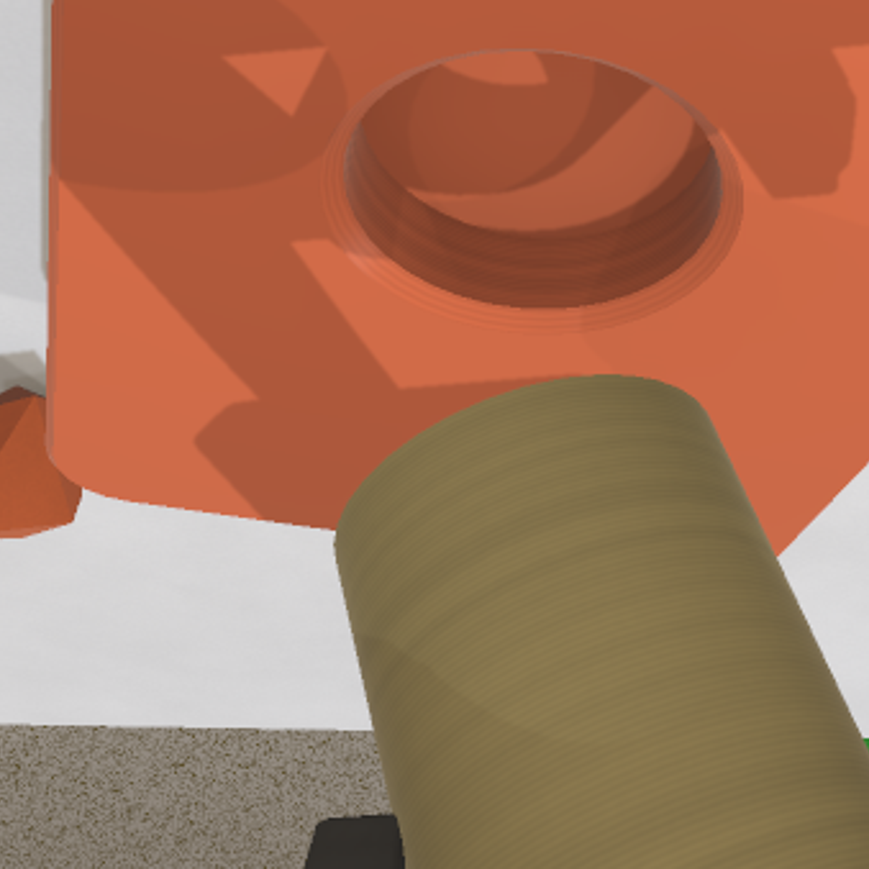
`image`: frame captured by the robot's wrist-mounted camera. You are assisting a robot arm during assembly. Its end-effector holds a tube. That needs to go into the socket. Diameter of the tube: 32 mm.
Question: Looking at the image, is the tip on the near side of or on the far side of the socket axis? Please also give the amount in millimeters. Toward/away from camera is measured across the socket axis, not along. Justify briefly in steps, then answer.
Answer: Tip at (534, 502), socket at (535, 210)
Gap along the axis ≈ 31.7 mm
Pushed straight in, it lands at (549, 214)
Its miss has a component of 3.8 px to the far side
Scale that way ≈ 6.83 px/mm
Offset = 3.8 / 6.83 = 0.6 mm
Final answer: far side, 0.6 mm
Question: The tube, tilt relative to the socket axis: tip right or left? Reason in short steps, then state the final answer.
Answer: Tip at (534, 502)
20 mm back along its center line: (613, 730)
If it were straight, that would be at (521, 752)
The difference has a component of 91.0 px right
At about 14.0 px/mm, that's 91.0 / 14.0 = 6.5 mm
Its back end leans asin(6.5 / 20) = 19° that way, so its tip points left
Final answer: left
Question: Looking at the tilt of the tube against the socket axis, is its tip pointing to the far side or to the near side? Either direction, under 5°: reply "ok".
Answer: ok
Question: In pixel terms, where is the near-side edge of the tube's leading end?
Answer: (537, 383)
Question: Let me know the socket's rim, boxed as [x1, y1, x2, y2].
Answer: [340, 66, 723, 323]
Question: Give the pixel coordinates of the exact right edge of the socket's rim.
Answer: (721, 221)
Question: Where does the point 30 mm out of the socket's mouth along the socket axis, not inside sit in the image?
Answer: (518, 480)
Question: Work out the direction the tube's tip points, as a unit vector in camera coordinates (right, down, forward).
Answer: [-0.37, -0.70, 0.61]
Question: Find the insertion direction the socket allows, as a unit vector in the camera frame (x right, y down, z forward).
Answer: [-0.04, -0.77, 0.64]
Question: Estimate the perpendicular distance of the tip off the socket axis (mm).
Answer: 1.5 mm
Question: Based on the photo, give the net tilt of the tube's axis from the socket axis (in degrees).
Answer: 19°
